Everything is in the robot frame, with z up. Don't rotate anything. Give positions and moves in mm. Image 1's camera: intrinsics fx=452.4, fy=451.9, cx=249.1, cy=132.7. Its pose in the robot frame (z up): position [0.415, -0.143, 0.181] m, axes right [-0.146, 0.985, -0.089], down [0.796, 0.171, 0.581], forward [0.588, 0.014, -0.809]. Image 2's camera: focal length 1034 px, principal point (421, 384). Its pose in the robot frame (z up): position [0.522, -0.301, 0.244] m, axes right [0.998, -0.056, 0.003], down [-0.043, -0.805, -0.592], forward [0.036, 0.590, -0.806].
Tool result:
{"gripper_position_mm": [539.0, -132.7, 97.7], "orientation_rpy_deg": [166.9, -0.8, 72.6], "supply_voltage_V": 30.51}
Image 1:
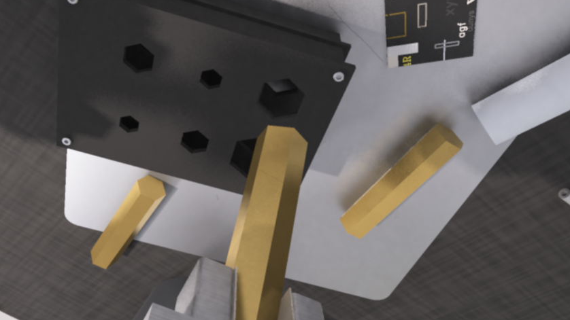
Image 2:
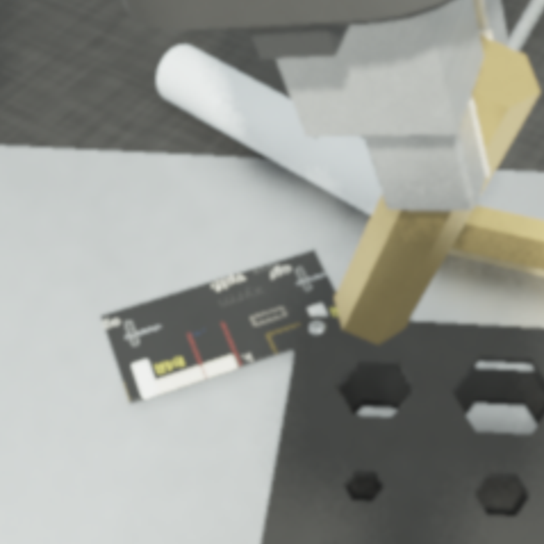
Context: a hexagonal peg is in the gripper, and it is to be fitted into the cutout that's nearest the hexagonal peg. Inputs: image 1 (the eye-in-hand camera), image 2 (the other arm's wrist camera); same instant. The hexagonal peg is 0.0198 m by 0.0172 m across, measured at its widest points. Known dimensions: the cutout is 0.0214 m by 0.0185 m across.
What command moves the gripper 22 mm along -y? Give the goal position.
[539.0, -154.7, 97.7]
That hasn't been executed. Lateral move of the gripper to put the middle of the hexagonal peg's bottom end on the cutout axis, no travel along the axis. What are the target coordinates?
[539.3, -134.1, 97.7]
